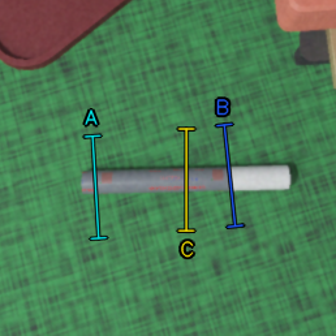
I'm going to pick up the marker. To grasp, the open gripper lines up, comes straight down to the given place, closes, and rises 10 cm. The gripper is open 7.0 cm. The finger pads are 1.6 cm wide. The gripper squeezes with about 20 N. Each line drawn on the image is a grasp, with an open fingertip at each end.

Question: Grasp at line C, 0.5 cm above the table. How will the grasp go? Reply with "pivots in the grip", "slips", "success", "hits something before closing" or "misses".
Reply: success
